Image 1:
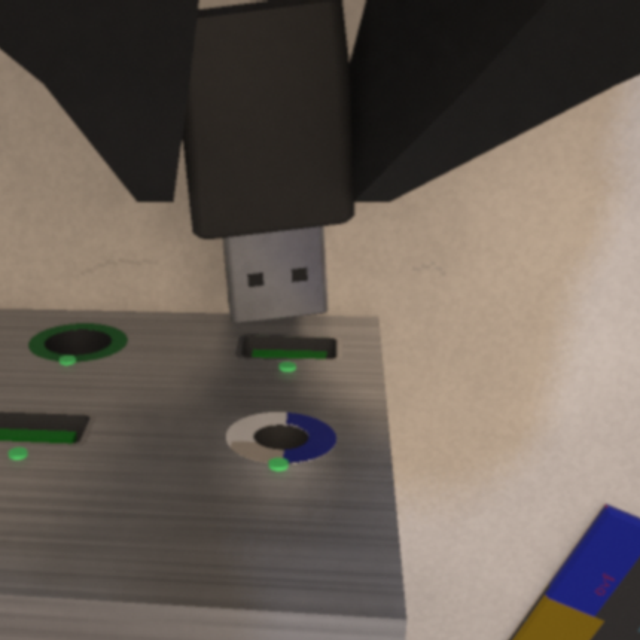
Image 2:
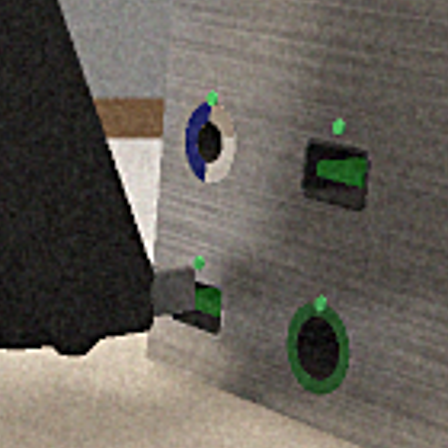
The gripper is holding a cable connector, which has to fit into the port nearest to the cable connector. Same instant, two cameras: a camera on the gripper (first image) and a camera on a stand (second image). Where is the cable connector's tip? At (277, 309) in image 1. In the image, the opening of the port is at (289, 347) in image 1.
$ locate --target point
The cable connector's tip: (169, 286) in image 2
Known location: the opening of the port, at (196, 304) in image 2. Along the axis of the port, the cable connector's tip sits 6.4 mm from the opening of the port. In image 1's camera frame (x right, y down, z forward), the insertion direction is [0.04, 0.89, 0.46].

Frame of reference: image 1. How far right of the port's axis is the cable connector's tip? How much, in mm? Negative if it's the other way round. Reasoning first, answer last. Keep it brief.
Tip at (277, 309), port at (289, 347)
Gap along the axis ≈ 6.4 mm
Pushed straight in, it lands at (276, 359)
Its miss has a component of 12.4 px left
Scale that way ≈ 8.16 px/mm
Offset = 12.4 / 8.16 = 1.5 mm
Final answer: -1.5
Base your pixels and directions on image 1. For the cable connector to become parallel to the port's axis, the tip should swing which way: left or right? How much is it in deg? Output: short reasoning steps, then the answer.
Tip at (277, 309)
30 mm back along its center line: (258, 47)
If it were straight, that would be at (282, 46)
The difference has a component of 24.3 px left
At about 9.4 px/mm, that's 24.3 / 9.4 = 2.6 mm
Its back end leans asin(2.6 / 30) = 5° that way, so its tip points right
Final answer: 5° left
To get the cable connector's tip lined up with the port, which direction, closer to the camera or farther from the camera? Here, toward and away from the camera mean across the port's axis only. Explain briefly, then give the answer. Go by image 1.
Image 1: tip at (277, 309), port at (289, 347)
Image 2: tip at (169, 286), port at (196, 304)
Let g be the gap along the axis, d the offset away from image 1's camera, and s the offset to the right in image 1
s ≈ -1.5 mm
In image 1 it looks 4.5 mm out along the axis: 0.92 g + 0.39 d = 4.5
In image 2 it looks -3.1 mm across the axis (down is positive): 0.97 d - 0.25 s = -3.1
Solving: g = 6.4 mm, d = -3.6 mm
Final answer: Farther
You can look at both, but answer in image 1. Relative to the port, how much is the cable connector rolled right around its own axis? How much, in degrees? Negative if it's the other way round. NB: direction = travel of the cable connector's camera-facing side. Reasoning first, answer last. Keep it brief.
Across its tip, its midline runs from (229, 314) to (325, 304)
Matched to the port, that would run from (229, 312) to (326, 306)
So it's rolled about 9° right
Final answer: 9
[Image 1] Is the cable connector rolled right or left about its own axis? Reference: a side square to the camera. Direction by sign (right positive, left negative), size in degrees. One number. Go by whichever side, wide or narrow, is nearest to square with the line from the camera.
5
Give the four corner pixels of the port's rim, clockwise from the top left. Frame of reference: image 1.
(244, 335), (337, 338), (337, 360), (240, 357)
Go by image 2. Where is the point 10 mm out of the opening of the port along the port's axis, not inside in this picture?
(142, 310)
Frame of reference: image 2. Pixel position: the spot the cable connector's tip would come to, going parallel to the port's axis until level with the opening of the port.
(204, 282)
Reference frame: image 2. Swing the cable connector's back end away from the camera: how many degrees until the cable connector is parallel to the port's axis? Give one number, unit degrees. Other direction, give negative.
5
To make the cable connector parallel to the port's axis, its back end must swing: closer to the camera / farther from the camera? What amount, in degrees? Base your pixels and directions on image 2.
5° farther
